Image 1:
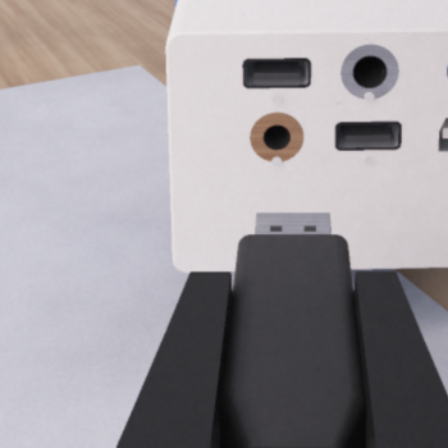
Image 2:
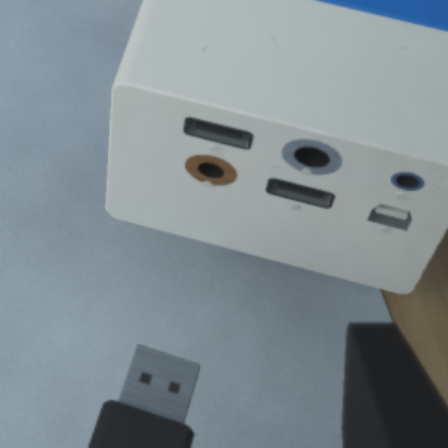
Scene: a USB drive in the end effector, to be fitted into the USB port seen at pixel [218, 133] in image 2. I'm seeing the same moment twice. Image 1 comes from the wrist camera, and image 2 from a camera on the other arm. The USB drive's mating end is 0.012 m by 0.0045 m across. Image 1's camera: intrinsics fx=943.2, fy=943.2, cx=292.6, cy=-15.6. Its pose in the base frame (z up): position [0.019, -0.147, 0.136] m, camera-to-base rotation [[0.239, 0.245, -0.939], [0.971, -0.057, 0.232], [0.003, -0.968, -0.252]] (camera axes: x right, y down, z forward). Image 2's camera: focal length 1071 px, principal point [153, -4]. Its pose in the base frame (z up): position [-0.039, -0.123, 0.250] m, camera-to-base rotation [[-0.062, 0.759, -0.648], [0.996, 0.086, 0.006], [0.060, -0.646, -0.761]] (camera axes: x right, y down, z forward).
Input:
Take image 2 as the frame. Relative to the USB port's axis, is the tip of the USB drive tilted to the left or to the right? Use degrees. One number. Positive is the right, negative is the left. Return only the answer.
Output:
3
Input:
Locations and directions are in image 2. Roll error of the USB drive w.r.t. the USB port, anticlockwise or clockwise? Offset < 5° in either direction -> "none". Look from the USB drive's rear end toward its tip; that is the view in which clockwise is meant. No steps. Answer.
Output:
none
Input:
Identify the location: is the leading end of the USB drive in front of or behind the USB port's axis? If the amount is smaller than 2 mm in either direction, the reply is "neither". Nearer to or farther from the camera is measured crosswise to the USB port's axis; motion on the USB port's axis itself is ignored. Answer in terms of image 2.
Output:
Behind
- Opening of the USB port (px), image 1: [276, 73]
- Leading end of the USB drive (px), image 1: [293, 224]
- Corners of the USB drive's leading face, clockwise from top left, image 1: [256, 211], [330, 211], [329, 236], [256, 236]
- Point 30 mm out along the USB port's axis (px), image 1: [282, 132]
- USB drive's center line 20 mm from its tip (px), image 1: [293, 293]
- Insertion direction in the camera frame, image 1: [-0.05, -0.25, 0.97]
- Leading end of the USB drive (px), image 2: [168, 358]
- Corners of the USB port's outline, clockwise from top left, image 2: [188, 118], [250, 134], [247, 148], [186, 132]
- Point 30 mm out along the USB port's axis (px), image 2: [182, 267]
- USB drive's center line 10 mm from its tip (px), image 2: [151, 410]
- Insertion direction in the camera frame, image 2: [0.25, -0.73, 0.64]
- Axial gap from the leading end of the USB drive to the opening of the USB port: 42.9 mm
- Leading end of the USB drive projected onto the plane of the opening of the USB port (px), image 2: [218, 162]
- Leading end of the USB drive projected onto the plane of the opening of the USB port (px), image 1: [283, 120]
